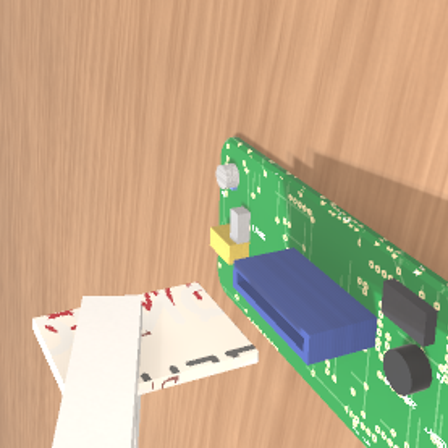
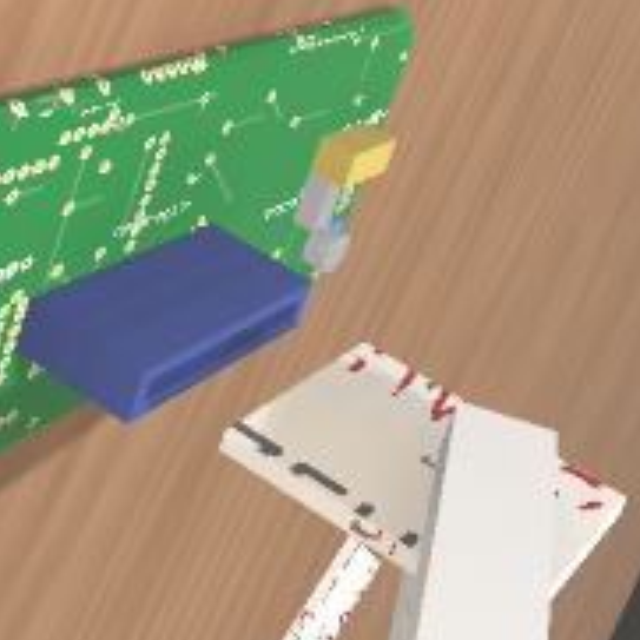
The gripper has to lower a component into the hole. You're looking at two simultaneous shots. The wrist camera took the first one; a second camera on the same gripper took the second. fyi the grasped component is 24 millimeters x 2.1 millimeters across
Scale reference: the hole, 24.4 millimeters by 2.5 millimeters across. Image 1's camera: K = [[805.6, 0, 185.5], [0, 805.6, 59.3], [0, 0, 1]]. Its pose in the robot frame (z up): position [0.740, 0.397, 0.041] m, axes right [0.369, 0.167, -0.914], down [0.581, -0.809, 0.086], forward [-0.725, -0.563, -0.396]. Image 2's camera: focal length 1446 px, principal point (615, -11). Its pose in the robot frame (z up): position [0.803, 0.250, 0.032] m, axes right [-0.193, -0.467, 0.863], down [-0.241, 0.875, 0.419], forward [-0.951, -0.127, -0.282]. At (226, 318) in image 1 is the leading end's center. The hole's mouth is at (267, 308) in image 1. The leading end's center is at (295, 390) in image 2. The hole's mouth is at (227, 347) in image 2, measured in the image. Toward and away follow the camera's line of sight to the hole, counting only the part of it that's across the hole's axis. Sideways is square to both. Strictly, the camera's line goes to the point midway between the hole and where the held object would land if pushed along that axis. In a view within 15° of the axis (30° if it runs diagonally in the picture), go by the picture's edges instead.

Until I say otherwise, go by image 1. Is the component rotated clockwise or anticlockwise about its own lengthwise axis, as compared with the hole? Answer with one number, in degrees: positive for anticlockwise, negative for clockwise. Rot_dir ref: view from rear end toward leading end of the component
0
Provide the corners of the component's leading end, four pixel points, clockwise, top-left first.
(197, 281), (259, 351), (258, 362), (197, 291)
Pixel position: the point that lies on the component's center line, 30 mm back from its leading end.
(62, 359)
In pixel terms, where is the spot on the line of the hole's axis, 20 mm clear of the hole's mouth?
(166, 332)
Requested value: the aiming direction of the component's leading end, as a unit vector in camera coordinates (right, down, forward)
[0.91, -0.09, 0.40]
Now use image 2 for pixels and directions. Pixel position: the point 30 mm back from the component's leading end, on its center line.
(558, 552)
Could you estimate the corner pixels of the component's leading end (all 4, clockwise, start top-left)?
(224, 429), (363, 340), (356, 357), (217, 448)
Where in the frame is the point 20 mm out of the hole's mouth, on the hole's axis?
(393, 449)
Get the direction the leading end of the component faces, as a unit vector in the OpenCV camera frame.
[-0.86, -0.42, 0.29]
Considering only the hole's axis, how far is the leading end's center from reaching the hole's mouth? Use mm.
8.5 mm
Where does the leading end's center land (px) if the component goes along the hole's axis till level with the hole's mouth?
(227, 347)
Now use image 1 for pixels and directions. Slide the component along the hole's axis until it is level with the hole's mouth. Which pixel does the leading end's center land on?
(268, 308)
